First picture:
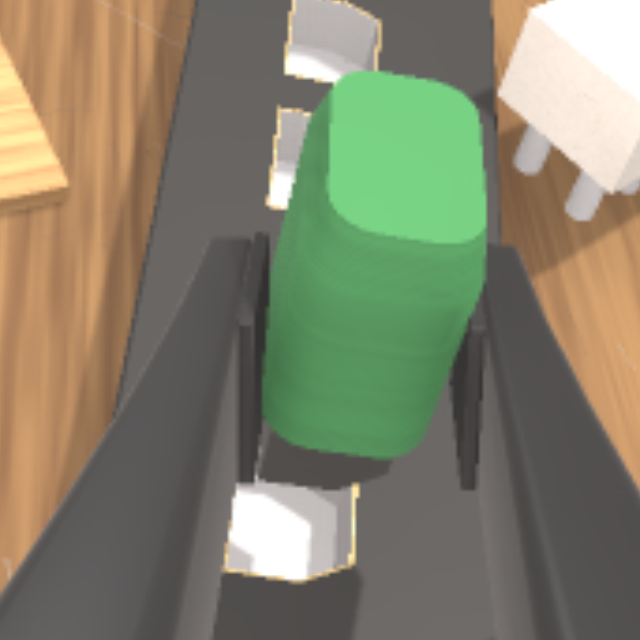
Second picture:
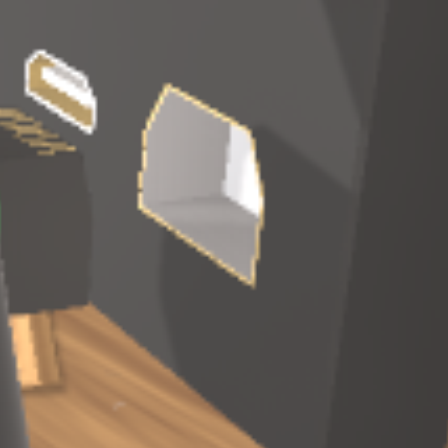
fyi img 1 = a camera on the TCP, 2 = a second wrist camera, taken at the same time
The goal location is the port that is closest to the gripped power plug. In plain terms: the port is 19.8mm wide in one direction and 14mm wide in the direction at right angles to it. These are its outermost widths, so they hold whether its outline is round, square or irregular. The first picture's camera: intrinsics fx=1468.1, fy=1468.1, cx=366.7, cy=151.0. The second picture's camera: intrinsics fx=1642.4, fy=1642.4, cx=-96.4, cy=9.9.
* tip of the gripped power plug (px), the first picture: (324, 415)
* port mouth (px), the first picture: (294, 501)
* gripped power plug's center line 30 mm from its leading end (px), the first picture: (385, 221)
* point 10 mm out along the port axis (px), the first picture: (311, 453)
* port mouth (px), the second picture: (200, 176)
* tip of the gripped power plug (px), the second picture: (45, 196)
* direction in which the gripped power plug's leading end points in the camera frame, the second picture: [0.93, -0.06, 0.37]
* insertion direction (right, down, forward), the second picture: [0.91, -0.06, 0.41]
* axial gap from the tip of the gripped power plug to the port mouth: 17.5 mm
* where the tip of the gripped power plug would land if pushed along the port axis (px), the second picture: (200, 177)
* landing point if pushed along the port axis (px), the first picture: (294, 502)
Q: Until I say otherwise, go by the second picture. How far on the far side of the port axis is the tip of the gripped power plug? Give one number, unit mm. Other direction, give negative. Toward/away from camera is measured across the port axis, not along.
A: -0.1
